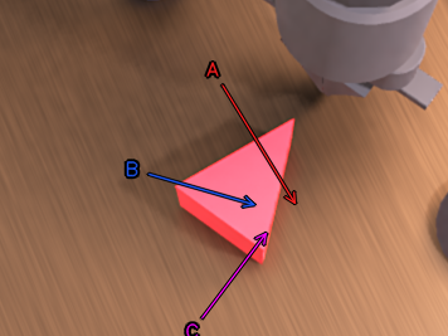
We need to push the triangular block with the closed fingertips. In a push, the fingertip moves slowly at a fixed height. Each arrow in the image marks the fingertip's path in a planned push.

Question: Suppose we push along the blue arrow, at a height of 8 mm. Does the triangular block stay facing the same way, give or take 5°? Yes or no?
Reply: No
